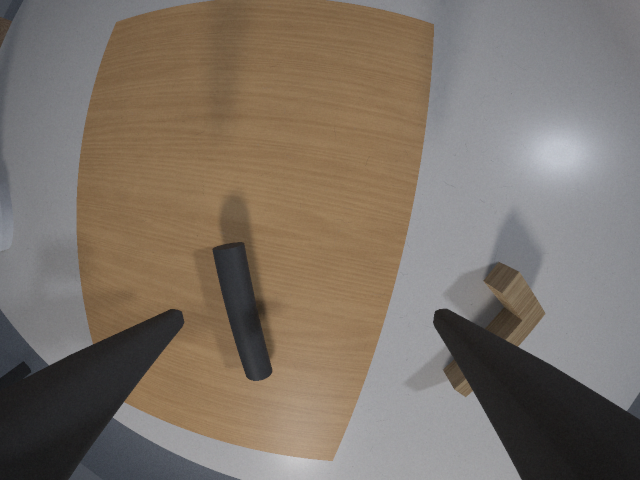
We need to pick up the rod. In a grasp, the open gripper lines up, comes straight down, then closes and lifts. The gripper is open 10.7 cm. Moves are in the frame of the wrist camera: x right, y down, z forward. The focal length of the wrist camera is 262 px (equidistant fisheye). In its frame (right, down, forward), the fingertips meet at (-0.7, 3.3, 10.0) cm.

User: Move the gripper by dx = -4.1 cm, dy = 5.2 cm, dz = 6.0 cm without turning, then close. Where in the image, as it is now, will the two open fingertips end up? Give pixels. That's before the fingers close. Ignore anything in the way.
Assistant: (182, 357) and (328, 368)

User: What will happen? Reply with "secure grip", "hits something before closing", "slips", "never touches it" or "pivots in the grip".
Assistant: secure grip
